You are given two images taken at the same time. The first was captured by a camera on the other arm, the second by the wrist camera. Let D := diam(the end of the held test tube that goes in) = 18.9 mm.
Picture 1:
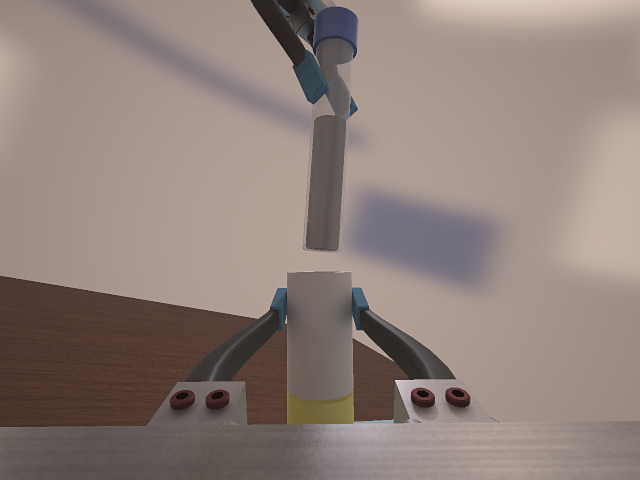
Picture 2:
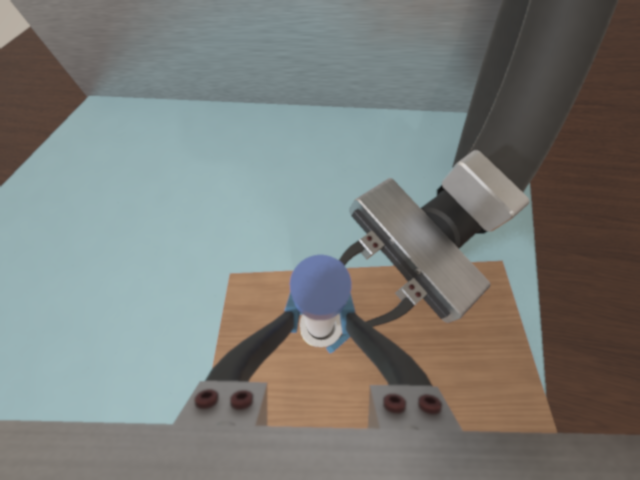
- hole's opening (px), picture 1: (319, 272)
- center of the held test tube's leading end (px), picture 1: (321, 251)
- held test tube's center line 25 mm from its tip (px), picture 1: (325, 200)
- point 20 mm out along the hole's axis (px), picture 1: (318, 230)
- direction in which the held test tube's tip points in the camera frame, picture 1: [-0.07, 0.99, -0.08]
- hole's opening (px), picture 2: (321, 324)
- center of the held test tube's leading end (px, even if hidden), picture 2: (319, 323)
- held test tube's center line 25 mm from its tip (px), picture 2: (319, 318)
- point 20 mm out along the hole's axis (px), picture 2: (323, 322)
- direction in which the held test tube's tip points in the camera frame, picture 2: [0.00, 0.36, 0.93]
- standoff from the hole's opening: 10.0 mm
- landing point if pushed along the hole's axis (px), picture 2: (319, 324)
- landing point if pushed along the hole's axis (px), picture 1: (321, 272)
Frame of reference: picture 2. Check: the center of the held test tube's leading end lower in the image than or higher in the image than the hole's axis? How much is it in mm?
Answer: higher, 0.3 mm
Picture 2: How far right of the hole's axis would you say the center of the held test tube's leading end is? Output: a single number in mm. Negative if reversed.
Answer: -1.7
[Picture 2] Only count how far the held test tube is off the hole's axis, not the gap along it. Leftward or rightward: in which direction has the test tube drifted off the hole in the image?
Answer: Leftward
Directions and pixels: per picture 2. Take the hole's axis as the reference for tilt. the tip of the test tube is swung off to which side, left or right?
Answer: right
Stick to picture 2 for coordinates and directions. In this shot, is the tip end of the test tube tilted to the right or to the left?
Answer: It's tilted to the right.
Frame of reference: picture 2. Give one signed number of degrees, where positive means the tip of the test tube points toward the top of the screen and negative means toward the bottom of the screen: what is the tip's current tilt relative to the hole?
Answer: -3.3
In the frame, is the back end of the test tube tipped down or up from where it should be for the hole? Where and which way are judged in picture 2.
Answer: up
